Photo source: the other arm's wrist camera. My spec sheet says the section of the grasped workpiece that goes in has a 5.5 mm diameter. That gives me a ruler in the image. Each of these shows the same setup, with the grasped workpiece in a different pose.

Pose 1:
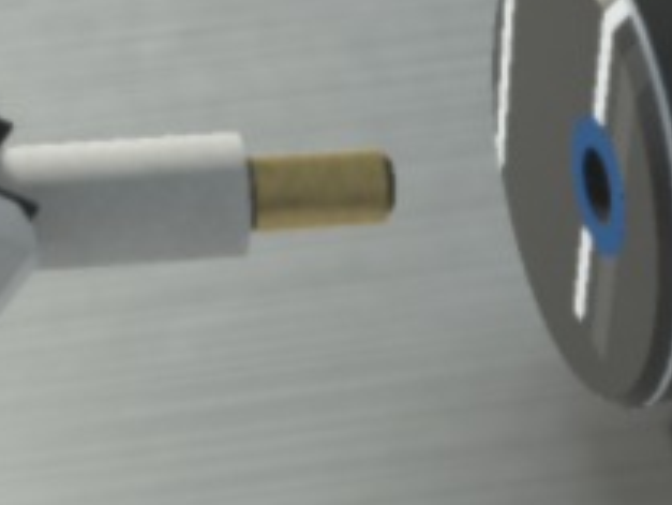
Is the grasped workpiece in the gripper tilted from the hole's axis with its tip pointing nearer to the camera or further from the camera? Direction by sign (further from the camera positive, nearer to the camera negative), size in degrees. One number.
-1
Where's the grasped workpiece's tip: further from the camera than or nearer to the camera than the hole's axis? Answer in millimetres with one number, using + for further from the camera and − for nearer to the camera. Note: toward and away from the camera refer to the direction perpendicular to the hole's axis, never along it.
-2.2
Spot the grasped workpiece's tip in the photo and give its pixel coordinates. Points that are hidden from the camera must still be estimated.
(389, 184)
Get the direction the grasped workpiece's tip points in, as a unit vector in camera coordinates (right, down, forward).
[0.99, -0.08, 0.14]
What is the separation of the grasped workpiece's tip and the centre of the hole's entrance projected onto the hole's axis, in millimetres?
16.1 mm

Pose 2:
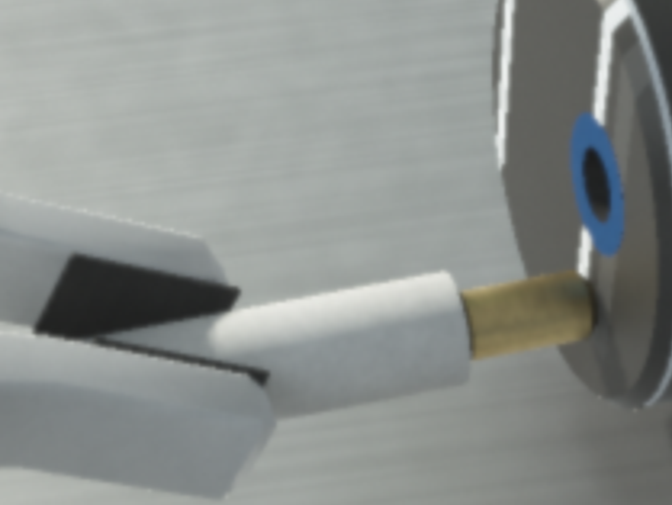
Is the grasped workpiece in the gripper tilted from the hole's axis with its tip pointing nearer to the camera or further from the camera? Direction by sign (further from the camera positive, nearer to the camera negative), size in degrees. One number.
-1
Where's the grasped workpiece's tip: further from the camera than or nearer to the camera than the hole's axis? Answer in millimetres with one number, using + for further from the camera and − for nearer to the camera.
6.3
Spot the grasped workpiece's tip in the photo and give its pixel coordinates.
(590, 302)
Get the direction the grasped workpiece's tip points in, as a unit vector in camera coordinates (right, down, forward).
[0.97, -0.19, 0.13]
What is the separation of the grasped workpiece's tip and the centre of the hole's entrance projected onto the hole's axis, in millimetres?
0.2 mm

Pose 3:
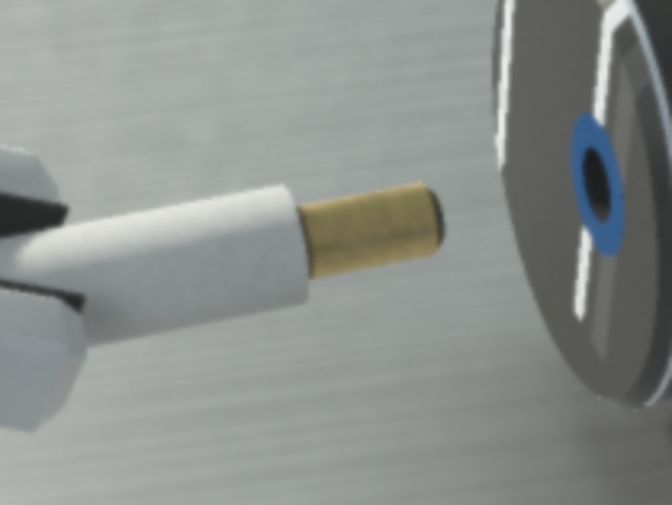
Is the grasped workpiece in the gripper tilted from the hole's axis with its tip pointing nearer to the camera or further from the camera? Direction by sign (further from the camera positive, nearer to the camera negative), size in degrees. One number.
0
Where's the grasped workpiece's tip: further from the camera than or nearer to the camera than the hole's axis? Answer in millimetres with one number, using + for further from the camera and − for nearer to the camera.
0.0
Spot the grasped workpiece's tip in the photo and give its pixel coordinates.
(437, 217)
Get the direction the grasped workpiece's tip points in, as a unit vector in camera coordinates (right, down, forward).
[0.97, -0.20, 0.15]
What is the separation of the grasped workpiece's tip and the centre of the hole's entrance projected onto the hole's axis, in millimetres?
12.5 mm

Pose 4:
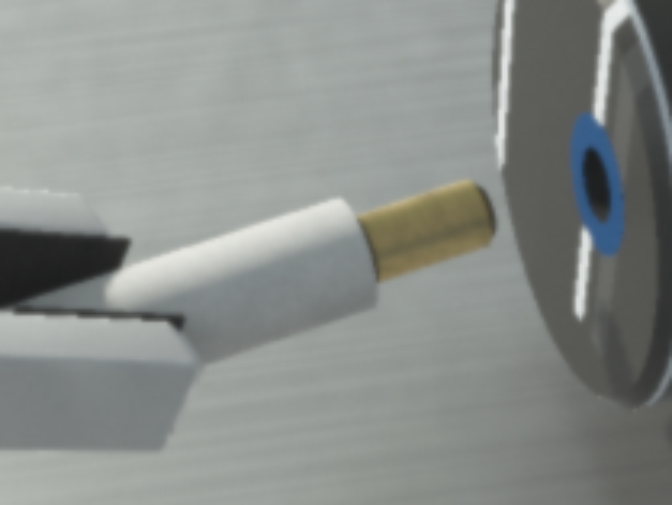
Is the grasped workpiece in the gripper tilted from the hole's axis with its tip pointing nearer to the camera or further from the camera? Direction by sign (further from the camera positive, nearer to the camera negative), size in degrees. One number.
2
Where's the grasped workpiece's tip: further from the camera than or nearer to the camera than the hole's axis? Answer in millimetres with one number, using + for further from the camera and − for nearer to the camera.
7.3
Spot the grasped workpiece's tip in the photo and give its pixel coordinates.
(486, 210)
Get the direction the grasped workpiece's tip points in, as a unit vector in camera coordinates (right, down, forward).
[0.93, -0.32, 0.17]
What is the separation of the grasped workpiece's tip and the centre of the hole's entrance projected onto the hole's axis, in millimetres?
6.7 mm

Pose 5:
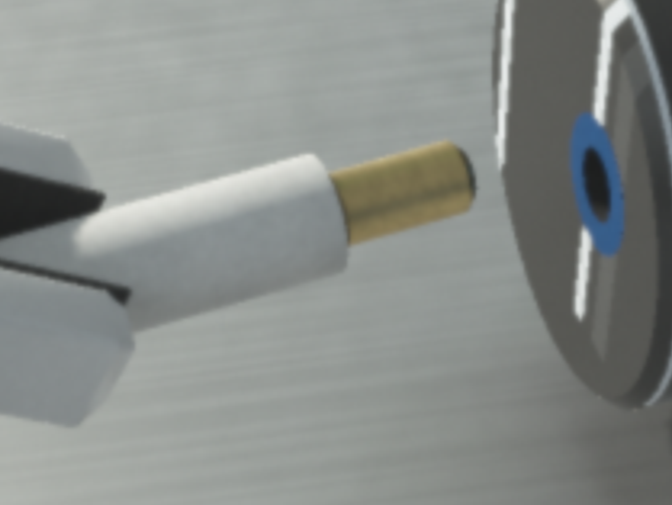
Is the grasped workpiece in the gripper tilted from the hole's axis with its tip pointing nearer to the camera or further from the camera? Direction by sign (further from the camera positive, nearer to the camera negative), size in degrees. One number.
4
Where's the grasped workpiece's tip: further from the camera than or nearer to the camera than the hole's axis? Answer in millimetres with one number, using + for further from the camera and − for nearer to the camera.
-2.4
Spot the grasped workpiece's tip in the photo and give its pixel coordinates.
(465, 173)
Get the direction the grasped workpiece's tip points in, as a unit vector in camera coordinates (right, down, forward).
[0.94, -0.28, 0.20]
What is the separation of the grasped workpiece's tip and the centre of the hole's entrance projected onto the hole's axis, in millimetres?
10.4 mm

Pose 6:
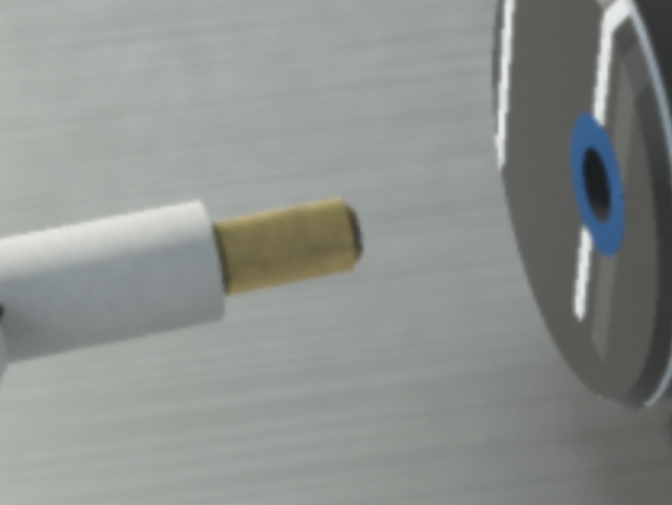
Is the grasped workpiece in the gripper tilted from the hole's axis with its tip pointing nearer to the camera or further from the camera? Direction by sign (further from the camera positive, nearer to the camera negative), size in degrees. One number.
0
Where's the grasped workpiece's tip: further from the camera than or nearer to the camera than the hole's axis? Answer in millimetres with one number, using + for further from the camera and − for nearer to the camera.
0.1
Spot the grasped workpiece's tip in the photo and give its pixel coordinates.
(355, 232)
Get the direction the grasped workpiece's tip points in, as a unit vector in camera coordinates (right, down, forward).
[0.97, -0.20, 0.15]
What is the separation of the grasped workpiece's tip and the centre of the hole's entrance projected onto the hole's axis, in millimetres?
18.7 mm

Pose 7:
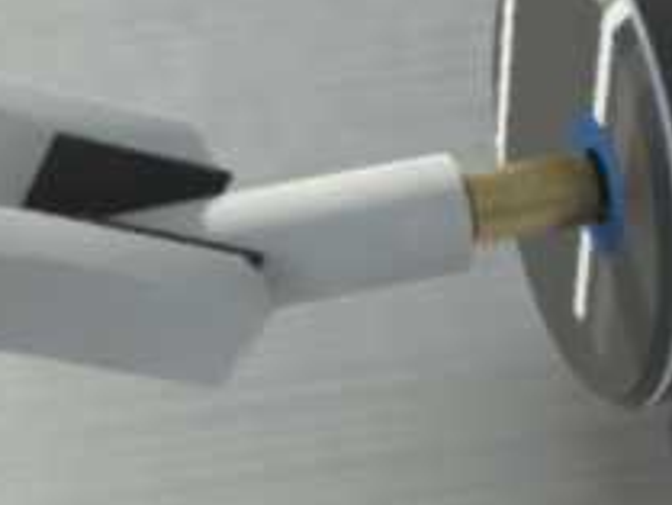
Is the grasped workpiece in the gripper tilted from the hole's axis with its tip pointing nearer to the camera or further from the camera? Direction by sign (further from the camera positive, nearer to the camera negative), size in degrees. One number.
0
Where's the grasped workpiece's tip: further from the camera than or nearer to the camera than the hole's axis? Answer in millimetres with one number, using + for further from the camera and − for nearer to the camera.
0.0
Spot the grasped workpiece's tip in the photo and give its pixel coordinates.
(595, 185)
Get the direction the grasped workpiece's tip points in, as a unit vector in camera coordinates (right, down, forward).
[0.97, -0.20, 0.15]
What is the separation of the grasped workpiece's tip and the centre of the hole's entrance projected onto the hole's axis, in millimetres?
0.1 mm

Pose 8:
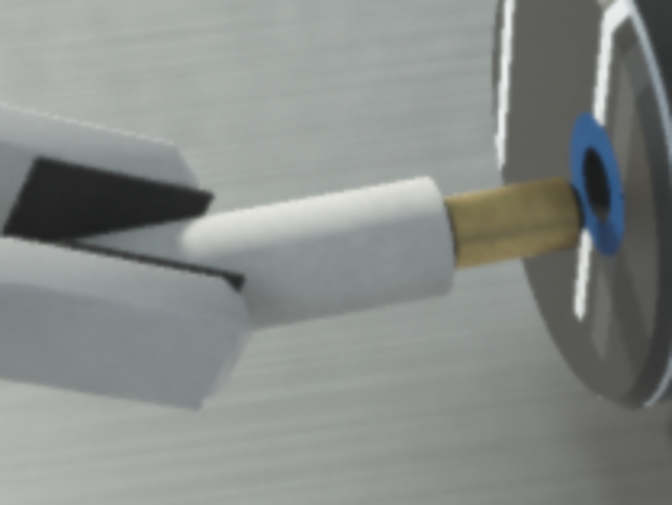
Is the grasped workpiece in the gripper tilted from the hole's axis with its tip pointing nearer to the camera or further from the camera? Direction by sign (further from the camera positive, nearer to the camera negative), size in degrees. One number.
1
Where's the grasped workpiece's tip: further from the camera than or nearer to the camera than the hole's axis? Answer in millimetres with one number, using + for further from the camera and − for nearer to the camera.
0.9
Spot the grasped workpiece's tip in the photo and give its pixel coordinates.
(575, 210)
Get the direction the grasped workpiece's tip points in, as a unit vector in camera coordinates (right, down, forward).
[0.97, -0.19, 0.16]
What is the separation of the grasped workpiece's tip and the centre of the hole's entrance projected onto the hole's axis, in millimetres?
1.7 mm
